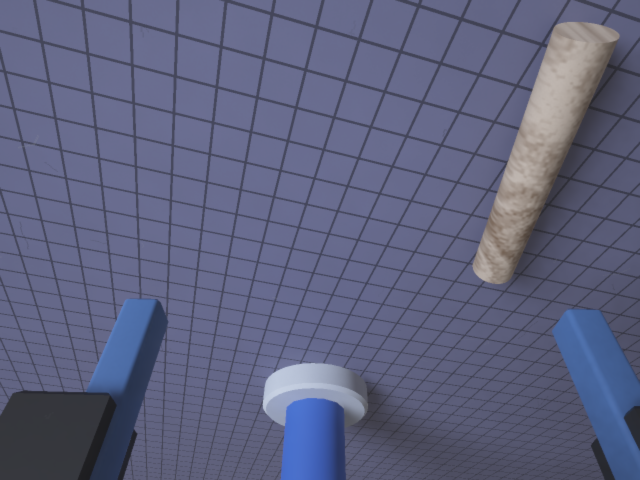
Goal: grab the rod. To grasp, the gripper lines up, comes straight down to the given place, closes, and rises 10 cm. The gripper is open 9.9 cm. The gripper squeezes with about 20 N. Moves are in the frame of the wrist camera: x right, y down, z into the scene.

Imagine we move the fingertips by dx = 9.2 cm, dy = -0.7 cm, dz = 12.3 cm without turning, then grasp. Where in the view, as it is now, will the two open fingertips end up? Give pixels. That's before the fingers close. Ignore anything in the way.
(417, 260) and (601, 264)

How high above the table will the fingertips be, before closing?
2.1 cm

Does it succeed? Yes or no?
No

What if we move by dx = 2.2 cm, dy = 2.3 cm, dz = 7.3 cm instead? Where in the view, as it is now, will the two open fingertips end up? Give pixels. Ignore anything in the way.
(279, 336) and (513, 341)

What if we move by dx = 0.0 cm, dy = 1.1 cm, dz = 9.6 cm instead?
(238, 298) and (445, 303)
